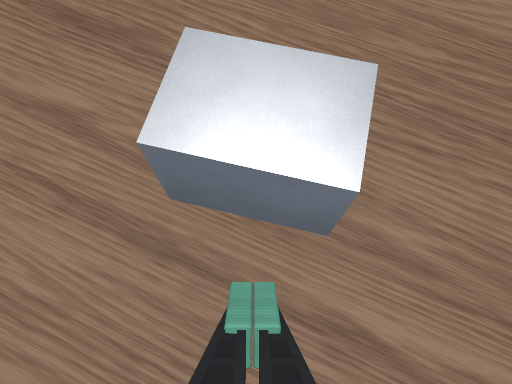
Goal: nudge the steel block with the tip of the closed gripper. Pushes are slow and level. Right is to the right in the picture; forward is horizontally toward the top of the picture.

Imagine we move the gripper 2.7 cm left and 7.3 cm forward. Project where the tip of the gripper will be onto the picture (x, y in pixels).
(182, 102)

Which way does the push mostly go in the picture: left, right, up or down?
up

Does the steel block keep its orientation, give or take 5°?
No.
